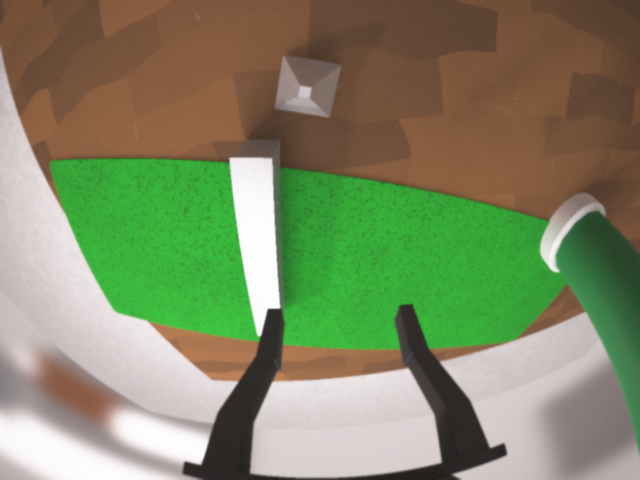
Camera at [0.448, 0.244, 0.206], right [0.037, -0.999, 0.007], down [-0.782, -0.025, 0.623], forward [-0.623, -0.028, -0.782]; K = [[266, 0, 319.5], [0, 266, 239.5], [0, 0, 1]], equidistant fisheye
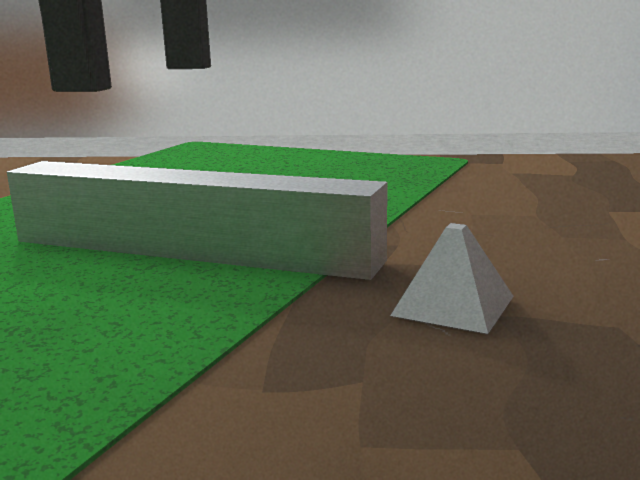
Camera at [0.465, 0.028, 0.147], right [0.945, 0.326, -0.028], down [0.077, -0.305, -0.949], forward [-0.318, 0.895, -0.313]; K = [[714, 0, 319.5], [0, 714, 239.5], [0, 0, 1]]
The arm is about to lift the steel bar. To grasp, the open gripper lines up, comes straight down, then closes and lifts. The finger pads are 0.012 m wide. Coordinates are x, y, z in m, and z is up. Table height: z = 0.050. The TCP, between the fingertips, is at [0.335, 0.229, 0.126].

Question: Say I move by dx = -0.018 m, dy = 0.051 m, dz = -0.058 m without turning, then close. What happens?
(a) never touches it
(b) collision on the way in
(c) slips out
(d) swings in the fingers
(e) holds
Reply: e

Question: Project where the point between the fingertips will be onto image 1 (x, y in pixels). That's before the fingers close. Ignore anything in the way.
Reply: [262, 261]

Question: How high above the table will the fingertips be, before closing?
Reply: 0.018 m
